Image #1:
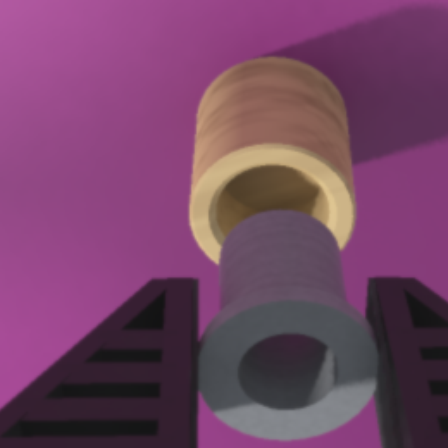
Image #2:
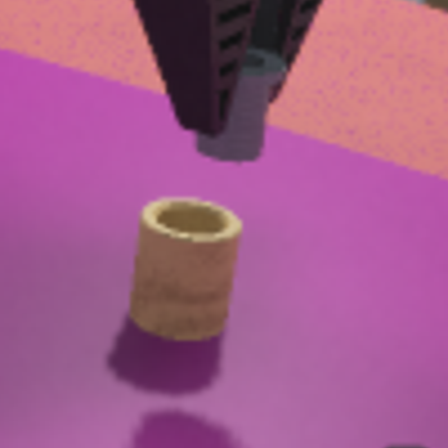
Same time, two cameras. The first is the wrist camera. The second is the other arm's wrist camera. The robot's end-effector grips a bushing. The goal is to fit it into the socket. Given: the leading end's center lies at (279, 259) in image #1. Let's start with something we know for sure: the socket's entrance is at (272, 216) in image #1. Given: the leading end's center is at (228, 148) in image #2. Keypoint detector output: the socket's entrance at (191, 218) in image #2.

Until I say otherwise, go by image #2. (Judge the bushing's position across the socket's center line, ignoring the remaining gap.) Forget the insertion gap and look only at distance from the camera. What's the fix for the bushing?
Move it away from the camera.
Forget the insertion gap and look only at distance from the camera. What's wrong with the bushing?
Too close to the camera.
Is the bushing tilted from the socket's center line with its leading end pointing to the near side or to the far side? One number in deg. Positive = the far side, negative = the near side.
2
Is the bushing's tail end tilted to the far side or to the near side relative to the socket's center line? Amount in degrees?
near side, 2°
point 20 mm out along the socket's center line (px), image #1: (273, 329)
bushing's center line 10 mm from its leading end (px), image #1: (284, 323)
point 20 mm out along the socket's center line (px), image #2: (204, 117)
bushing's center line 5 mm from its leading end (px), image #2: (231, 122)
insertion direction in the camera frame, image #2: [-0.08, 0.89, 0.46]
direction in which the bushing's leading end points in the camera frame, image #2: [-0.05, 0.87, 0.48]
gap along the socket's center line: 16 mm
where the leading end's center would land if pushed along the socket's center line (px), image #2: (216, 227)
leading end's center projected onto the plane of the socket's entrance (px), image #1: (278, 175)
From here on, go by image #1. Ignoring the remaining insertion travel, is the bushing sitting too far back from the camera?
No.
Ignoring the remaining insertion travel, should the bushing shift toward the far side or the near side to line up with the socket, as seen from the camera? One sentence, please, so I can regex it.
It should shift toward the far side.
